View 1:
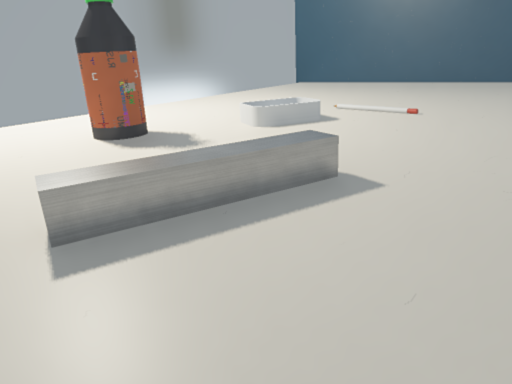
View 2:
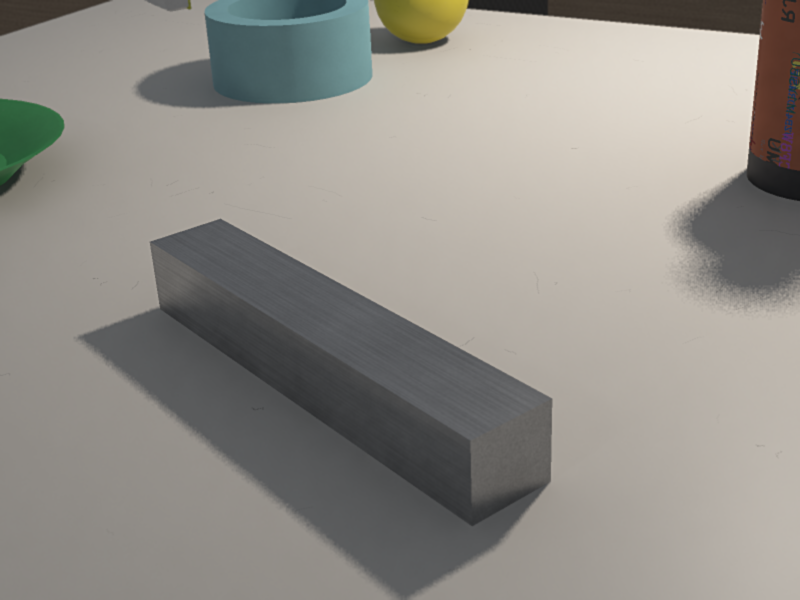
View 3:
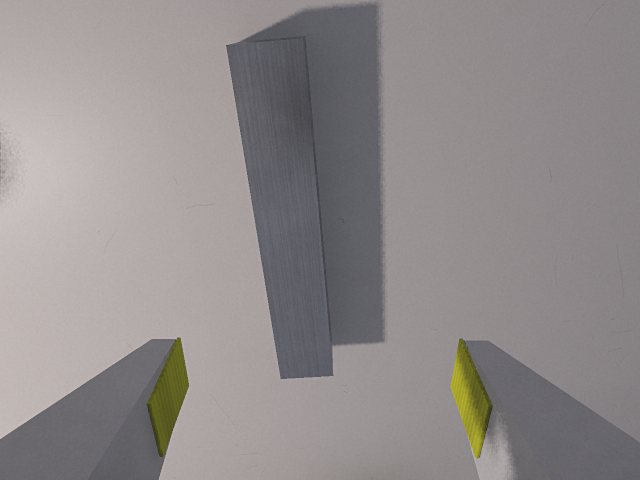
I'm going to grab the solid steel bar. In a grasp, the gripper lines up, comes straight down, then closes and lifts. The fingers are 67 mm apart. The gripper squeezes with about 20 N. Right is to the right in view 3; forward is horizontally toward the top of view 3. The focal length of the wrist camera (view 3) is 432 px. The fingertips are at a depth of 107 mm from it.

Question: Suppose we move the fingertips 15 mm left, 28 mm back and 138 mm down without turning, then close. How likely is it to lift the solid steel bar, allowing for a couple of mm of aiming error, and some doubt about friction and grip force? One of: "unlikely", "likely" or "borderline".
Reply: likely

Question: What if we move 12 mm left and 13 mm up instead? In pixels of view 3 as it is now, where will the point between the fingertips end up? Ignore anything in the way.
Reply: (265, 404)

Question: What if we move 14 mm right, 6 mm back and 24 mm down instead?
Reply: (366, 323)
